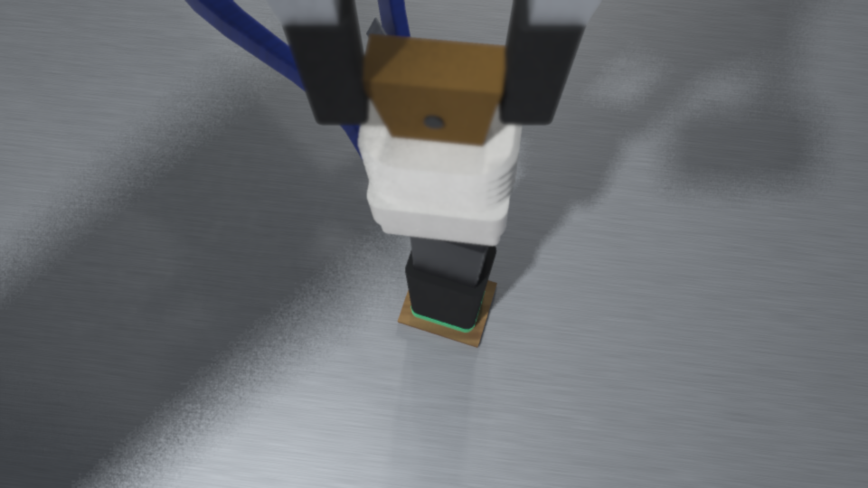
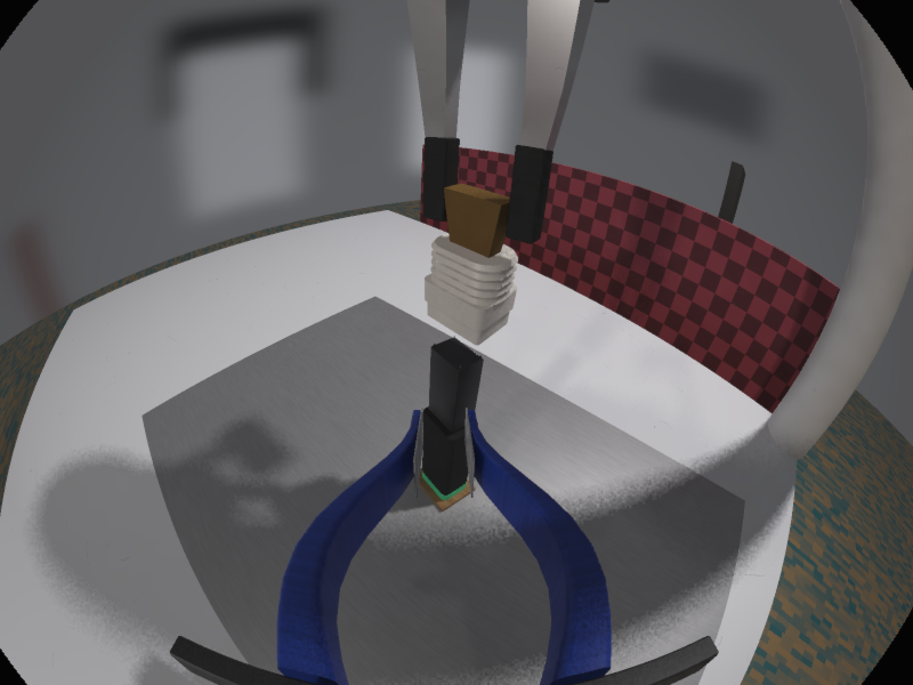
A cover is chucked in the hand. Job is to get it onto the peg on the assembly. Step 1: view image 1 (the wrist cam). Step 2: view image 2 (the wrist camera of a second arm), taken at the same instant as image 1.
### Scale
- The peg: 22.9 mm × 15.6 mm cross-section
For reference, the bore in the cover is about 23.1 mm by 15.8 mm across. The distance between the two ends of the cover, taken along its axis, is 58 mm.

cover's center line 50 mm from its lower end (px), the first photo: (436, 89)
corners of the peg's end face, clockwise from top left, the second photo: (432, 343), (454, 335), (482, 356), (460, 366)
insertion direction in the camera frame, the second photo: [-0.05, 0.80, 0.60]
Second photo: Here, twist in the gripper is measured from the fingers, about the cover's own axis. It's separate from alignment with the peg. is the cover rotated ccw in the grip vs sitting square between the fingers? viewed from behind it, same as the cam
no
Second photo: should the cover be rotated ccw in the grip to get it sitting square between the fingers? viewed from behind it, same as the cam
yes
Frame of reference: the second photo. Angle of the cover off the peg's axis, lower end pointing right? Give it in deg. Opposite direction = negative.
0
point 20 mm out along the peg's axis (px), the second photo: (460, 314)
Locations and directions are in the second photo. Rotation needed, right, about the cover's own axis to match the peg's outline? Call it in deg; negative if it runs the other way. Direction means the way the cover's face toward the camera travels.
-10
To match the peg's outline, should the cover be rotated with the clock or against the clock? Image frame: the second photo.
with
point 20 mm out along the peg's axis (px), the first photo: (456, 190)
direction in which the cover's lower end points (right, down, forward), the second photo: [-0.04, 0.73, 0.68]
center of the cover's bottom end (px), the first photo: (445, 199)
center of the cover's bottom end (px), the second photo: (467, 318)
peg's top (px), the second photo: (457, 350)
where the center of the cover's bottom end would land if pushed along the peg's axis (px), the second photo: (463, 350)
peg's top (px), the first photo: (454, 215)
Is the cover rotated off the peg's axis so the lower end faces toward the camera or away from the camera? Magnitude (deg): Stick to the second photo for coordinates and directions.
away, 6°
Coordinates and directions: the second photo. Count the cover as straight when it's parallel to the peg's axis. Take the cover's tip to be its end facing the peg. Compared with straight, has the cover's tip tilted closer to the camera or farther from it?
Farther from the camera.
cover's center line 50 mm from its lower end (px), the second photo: (477, 213)
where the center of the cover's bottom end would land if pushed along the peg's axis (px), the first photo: (445, 220)
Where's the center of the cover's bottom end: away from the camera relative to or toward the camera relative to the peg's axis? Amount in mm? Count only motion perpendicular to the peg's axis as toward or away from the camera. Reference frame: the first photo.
toward, 1.8 mm
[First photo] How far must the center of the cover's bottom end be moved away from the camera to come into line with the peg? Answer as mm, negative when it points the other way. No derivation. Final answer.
1.8
